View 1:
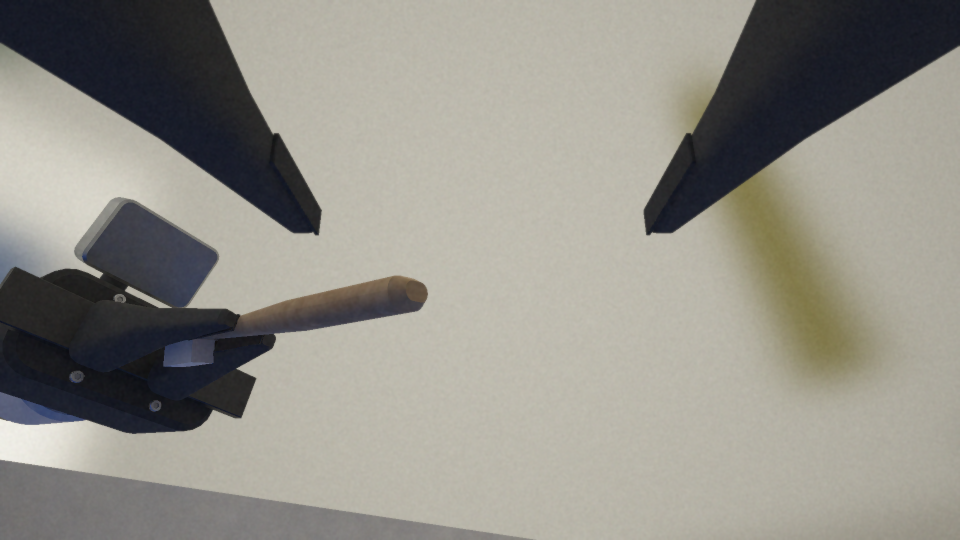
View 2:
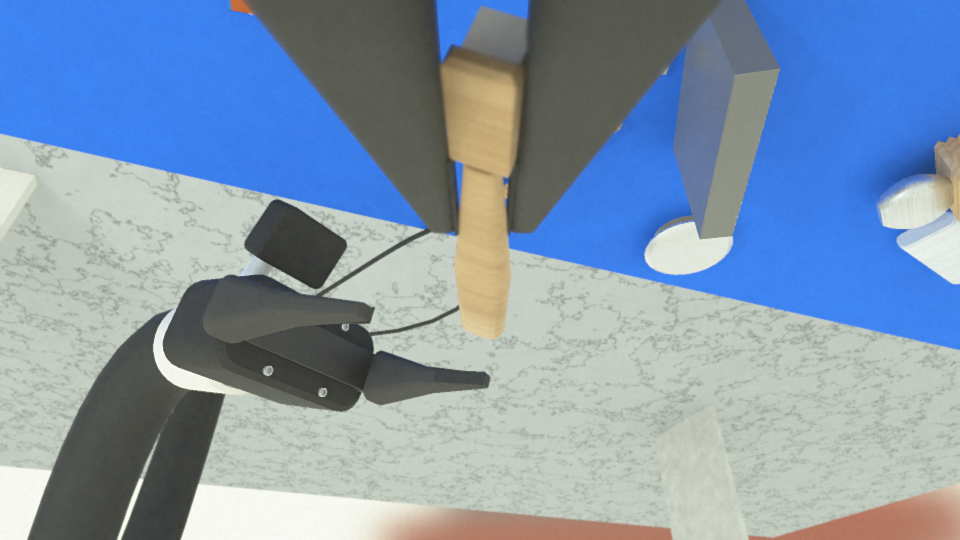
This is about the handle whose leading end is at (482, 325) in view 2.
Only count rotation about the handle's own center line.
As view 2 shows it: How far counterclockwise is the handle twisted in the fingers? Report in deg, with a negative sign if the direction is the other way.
-21
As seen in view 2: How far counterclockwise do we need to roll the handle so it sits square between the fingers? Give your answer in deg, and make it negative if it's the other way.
21
